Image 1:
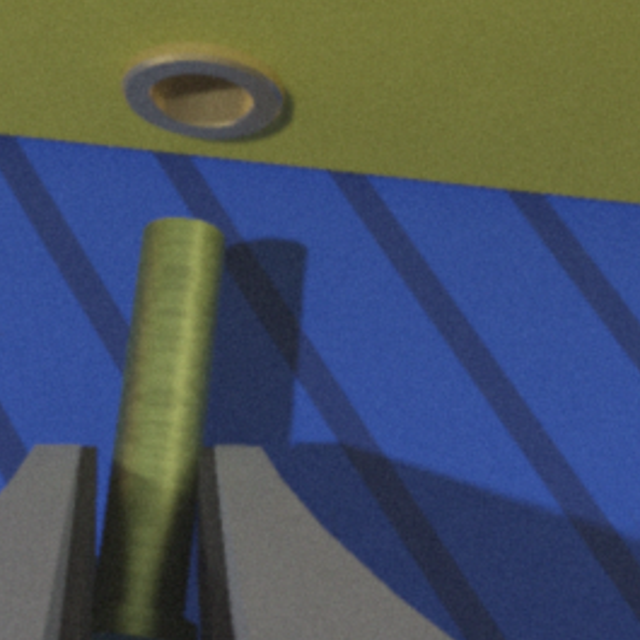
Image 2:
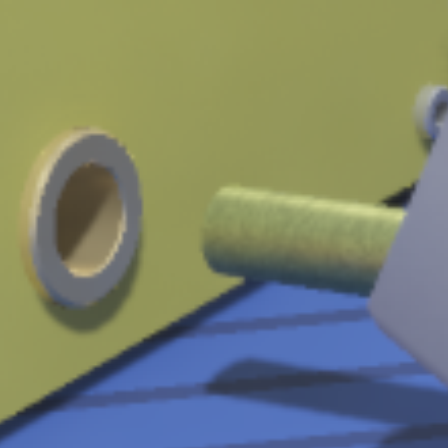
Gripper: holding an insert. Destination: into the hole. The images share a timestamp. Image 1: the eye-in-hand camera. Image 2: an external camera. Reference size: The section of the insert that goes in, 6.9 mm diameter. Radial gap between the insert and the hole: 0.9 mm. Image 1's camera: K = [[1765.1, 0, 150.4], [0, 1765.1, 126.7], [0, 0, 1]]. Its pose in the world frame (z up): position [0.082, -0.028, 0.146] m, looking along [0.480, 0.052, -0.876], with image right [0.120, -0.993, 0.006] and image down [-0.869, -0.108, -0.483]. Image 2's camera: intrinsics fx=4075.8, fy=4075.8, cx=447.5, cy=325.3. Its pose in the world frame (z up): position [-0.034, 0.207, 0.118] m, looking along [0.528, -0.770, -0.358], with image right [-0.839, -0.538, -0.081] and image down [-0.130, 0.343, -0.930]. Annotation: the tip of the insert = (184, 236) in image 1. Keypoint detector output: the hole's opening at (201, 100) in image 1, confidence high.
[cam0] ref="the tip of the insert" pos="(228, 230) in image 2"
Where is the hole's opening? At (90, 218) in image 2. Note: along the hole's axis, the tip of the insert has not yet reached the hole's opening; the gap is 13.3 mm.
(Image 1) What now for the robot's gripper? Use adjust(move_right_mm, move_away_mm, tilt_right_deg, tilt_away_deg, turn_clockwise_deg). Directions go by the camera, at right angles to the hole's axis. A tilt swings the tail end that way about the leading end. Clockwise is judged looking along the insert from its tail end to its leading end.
adjust(0.0, 0.7, 0, 0, 0)
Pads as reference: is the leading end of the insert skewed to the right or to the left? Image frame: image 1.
right
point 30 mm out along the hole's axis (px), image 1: (160, 433)
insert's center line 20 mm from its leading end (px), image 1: (155, 471)
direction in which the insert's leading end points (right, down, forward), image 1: [0.12, -0.87, 0.48]
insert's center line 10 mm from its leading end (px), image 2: (336, 246)
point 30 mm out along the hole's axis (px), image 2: (412, 266)
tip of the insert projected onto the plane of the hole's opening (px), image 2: (89, 210)
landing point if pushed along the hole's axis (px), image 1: (201, 96)
